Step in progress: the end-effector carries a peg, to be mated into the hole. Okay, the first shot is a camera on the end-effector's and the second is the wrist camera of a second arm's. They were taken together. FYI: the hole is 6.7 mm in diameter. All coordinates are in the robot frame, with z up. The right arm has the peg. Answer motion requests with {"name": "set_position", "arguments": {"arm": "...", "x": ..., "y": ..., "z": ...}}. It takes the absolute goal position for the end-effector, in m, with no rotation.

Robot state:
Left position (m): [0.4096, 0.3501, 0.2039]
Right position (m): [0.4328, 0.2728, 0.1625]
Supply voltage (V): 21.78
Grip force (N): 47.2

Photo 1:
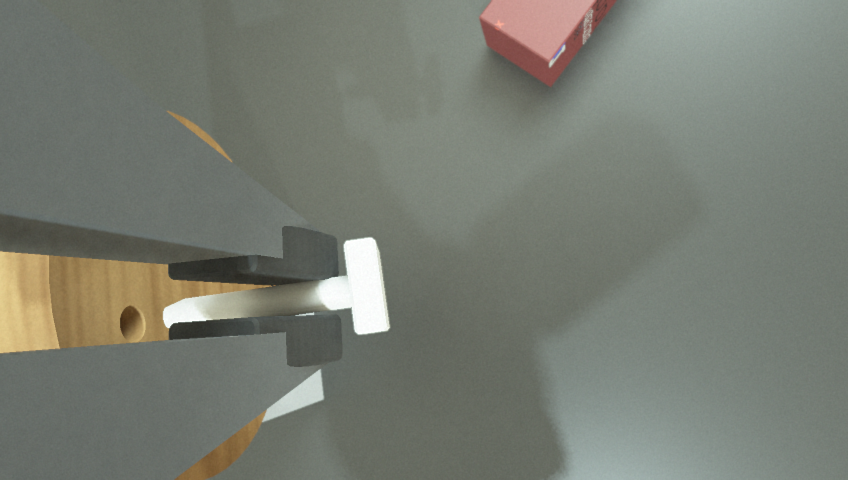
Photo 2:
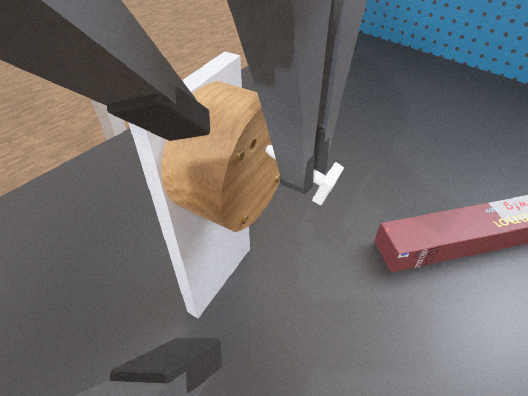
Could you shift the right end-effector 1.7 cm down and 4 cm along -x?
{"name": "set_position", "arguments": {"arm": "right", "x": 0.3928, "y": 0.2728, "z": 0.1455}}
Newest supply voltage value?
21.78 V
